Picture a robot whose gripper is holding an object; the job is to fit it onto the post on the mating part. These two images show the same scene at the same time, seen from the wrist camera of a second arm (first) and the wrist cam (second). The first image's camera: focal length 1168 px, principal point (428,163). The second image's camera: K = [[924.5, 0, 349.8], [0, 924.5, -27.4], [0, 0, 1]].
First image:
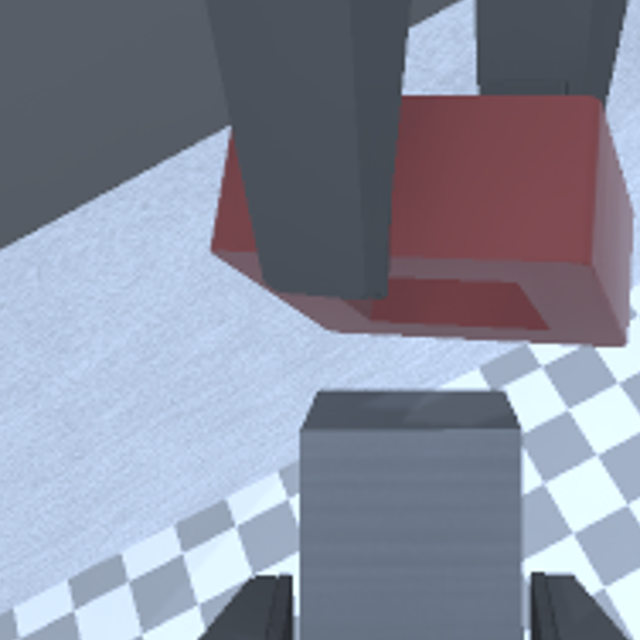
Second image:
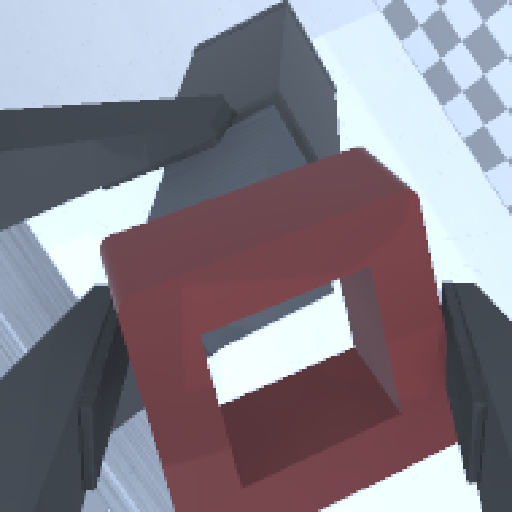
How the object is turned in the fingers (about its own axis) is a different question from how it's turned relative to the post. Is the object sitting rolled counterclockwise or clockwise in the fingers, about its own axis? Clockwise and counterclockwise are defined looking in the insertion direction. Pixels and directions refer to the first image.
Counterclockwise
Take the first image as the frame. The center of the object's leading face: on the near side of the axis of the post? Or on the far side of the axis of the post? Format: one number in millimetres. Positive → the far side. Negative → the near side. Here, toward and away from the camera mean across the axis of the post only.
4
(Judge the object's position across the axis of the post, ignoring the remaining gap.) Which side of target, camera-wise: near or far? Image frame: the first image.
Far.
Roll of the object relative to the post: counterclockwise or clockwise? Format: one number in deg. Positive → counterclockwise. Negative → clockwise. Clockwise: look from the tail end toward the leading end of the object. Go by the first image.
-16
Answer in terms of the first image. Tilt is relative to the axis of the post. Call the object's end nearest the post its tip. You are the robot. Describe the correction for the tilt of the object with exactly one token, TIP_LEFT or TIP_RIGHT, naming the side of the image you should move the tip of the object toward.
TIP_RIGHT
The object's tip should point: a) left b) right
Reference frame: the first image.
b
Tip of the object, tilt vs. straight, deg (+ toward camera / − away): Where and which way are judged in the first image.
19°
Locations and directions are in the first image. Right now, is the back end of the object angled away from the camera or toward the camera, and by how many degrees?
Away from the camera, 19 degrees
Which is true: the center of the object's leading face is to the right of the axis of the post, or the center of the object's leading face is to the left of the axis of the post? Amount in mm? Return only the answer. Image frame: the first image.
3 mm right
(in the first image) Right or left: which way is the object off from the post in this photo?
It's off to the right.
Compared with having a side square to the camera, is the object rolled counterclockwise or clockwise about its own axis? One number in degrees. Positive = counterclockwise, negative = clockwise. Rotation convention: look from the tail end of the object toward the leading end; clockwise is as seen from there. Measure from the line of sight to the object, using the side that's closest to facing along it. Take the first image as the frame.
-15
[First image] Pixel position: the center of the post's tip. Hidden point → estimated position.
(411,408)
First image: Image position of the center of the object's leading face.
(436,303)
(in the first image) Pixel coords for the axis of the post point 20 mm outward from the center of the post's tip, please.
(410,218)
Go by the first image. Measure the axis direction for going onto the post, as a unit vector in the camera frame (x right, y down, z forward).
[0.00, 1.00, -0.01]
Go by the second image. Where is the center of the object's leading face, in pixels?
(267,310)
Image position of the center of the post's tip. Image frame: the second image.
(237,268)
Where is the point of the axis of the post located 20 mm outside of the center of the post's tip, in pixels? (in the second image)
(225,350)
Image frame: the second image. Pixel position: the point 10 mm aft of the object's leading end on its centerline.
(290,349)
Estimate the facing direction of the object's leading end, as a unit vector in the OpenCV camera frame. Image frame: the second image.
[-0.37, -0.16, 0.91]
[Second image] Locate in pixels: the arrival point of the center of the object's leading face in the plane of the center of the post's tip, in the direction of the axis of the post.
(270,270)
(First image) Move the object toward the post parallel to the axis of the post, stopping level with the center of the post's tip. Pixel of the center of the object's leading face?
(436,400)
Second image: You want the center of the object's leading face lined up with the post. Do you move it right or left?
Left
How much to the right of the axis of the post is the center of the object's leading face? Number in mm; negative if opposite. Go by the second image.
5
